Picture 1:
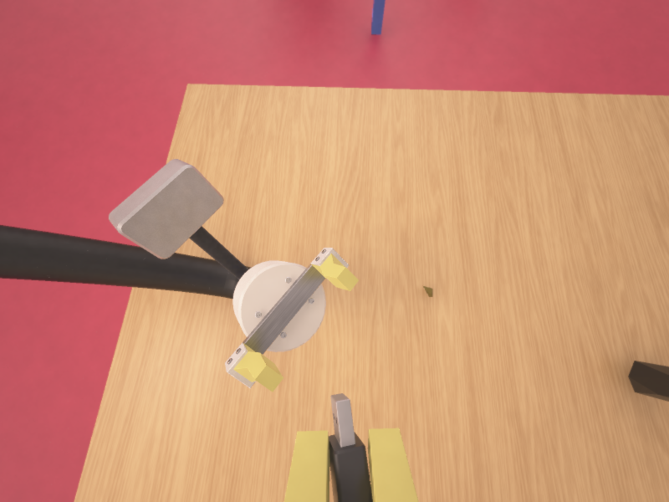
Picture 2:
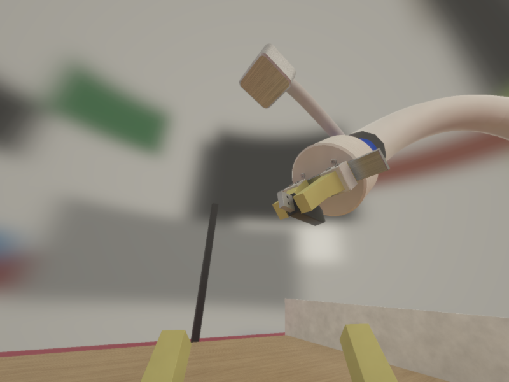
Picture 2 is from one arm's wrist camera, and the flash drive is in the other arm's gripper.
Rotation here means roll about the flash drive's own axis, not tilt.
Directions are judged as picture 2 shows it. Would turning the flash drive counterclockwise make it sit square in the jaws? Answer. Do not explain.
No

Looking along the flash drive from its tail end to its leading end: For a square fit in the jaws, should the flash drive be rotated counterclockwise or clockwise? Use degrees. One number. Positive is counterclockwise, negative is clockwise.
11
